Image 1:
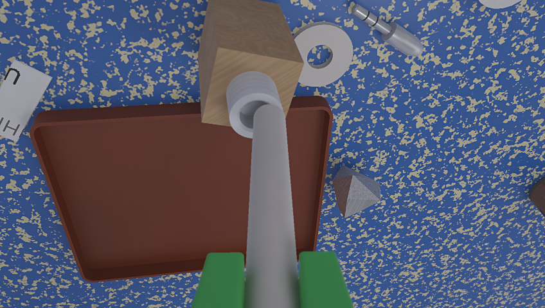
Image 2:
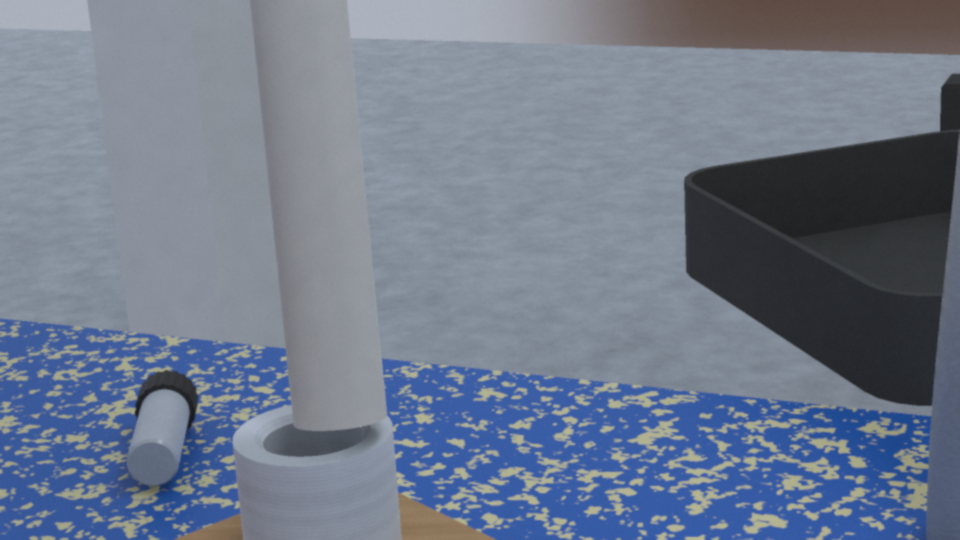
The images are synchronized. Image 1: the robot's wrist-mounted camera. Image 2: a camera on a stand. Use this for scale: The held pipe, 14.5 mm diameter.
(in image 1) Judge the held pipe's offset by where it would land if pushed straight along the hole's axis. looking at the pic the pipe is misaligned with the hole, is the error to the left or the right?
to the right

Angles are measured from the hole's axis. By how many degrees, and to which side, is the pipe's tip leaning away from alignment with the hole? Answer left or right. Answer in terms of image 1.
6 degrees, right

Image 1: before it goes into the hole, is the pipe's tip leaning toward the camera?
no

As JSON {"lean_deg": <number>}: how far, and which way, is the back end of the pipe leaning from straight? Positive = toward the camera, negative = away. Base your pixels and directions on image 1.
{"lean_deg": 10}
